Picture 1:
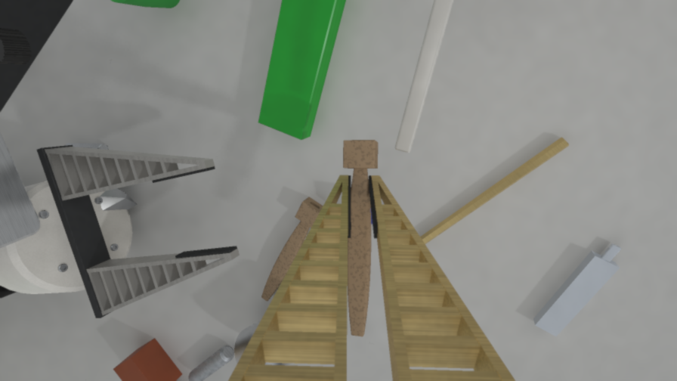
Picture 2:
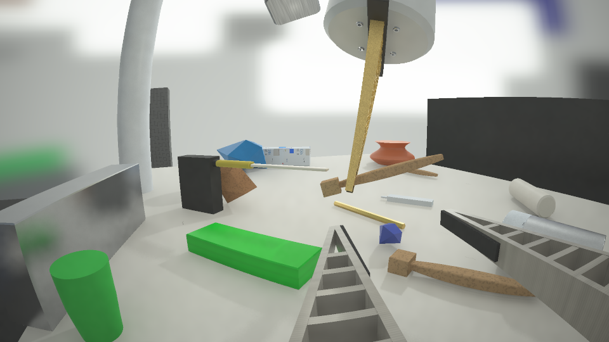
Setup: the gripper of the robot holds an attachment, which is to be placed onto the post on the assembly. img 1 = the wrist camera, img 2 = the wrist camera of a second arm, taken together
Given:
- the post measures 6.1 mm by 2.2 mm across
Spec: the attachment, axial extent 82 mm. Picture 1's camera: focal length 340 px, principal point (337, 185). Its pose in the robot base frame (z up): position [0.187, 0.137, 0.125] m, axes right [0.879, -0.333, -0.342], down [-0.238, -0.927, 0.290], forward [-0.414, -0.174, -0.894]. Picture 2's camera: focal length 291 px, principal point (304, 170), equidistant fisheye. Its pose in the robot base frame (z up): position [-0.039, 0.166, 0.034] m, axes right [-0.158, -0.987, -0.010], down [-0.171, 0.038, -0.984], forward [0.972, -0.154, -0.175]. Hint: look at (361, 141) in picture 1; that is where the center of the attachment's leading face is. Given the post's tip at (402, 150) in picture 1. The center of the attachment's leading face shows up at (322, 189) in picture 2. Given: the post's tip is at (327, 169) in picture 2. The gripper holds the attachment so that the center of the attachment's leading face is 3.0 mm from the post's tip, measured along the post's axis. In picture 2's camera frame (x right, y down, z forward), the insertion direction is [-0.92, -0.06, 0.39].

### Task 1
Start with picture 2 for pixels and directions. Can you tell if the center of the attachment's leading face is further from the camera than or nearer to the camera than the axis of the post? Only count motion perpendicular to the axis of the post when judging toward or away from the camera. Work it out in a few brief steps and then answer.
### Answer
Picture 2: leading end at (322, 189), post at (327, 169)
Picture 1: leading end at (361, 141), post at (402, 150)
Let g be the gap along the axis, d the offset away from picture 2's camera, and s the offset downward in picture 2
s ≈ 13.3 mm
In picture 2 it looks -2.5 mm out along the axis: 0.95 g + 0.32 d - 0.01 s = -2.5
In picture 1 it looks -17.5 mm across the axis (right is positive): 0.99 d - 0.1 s = -17.5
Solving: g = 3.0 mm, d = -16.3 mm
Answer: nearer
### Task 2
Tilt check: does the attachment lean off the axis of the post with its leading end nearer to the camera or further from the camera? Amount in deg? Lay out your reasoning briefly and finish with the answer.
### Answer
If it were straight, the attachment would be seen about 71° from end-on
It's seen about 83° from end-on
Its tail end leans 83 - 71 = 12° further from the camera, so its leading end points nearer to the camera
Answer: nearer, 12 deg
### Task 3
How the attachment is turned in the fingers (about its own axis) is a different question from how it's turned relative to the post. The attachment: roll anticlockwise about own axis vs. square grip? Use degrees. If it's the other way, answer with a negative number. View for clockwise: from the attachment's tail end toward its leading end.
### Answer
14
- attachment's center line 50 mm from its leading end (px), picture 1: (359, 259)
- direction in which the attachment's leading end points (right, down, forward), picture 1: [0.01, -1.00, -0.03]
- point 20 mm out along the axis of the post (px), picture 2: (355, 171)
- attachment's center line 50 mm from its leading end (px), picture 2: (396, 169)
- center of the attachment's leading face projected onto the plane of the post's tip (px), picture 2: (318, 188)
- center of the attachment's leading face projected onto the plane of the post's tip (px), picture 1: (362, 134)
